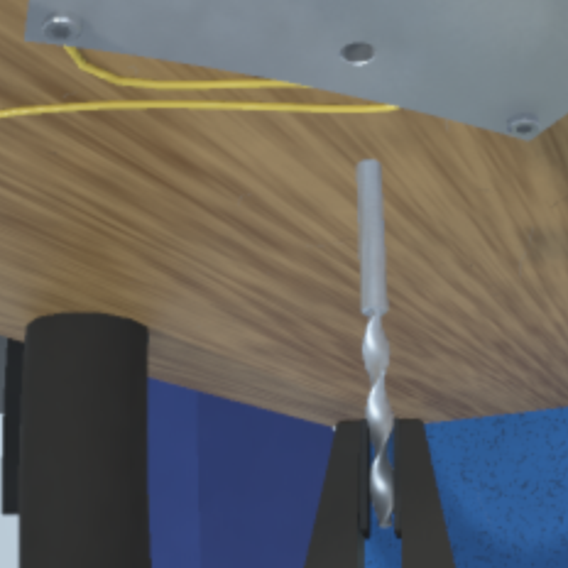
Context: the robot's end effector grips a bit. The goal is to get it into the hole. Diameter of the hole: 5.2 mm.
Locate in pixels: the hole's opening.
[358, 53]

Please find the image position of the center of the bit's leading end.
[368, 164]

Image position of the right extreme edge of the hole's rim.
[375, 53]

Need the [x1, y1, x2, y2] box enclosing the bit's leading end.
[356, 157, 381, 170]

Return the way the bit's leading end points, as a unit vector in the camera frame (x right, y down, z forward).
[-0.06, -0.97, 0.23]

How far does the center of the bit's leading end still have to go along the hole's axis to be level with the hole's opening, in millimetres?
15 mm

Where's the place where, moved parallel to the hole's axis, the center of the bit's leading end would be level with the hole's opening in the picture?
[366, 86]

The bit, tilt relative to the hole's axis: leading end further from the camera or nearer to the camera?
further

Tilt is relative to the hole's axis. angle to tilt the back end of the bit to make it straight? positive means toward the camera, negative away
-2°

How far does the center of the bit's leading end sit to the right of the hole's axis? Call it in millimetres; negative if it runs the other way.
1

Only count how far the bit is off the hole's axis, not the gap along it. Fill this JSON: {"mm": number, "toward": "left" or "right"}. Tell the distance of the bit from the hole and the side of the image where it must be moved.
{"mm": 1, "toward": "left"}

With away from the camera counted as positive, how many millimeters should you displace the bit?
-9 mm

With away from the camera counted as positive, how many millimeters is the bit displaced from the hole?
9 mm
